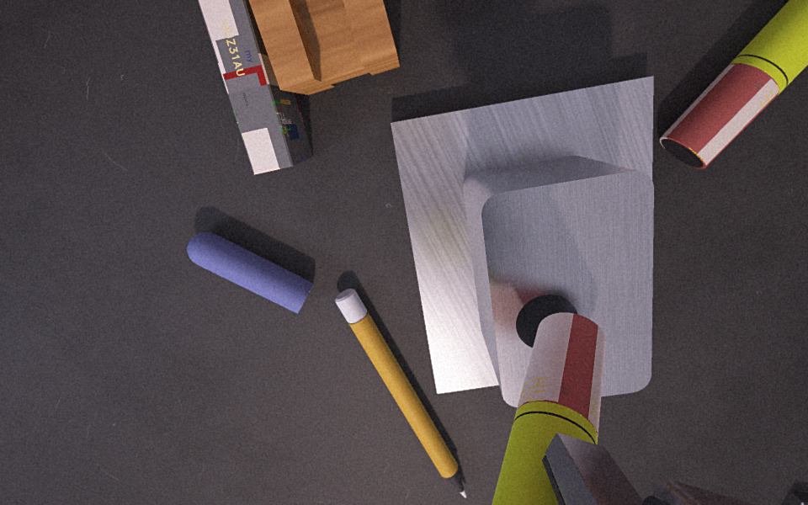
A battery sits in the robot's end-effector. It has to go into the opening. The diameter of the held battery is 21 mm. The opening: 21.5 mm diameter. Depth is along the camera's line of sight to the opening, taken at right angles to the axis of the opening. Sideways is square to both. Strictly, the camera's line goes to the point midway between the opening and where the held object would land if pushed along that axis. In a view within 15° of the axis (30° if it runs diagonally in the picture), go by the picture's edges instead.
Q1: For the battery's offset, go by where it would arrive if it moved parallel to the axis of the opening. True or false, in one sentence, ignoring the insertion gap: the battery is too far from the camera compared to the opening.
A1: True, it is too far from the camera.
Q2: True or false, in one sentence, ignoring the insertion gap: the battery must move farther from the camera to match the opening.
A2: False, it must not move farther from the camera.
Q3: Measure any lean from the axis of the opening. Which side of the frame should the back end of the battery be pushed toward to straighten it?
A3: Right
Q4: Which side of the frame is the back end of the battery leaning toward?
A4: Left
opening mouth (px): (547, 322)
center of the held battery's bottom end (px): (570, 336)
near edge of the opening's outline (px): (531, 299)
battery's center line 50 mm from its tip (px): (545, 479)
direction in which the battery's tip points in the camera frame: [0.41, -0.54, 0.73]
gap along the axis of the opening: 6.9 mm
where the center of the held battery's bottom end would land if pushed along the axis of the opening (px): (563, 325)
